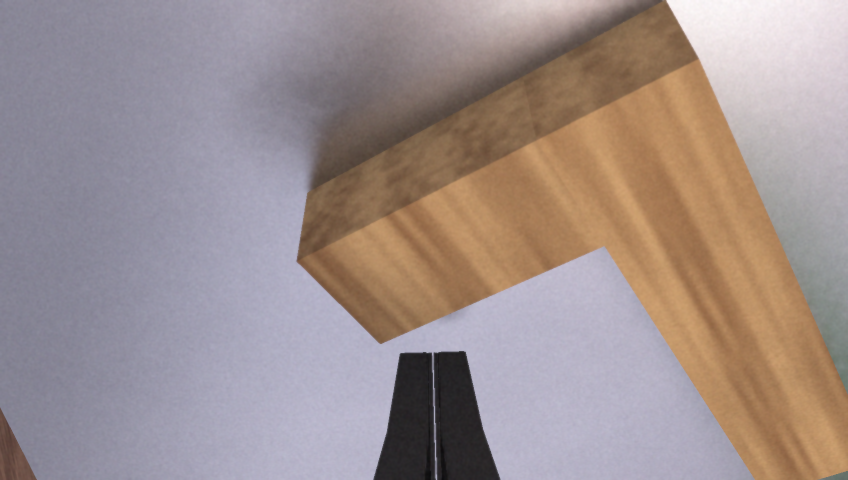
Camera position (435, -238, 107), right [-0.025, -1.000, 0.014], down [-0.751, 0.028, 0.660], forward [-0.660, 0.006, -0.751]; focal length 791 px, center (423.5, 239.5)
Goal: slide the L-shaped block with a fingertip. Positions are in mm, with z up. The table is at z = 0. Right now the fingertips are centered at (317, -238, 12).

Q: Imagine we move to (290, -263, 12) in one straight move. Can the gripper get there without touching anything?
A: Yes.

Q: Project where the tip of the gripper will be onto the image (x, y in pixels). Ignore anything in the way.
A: (552, 457)

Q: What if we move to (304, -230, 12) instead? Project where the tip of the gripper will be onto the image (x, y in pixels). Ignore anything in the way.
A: (392, 422)

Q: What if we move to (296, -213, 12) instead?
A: (313, 447)

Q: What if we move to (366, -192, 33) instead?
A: (69, 273)
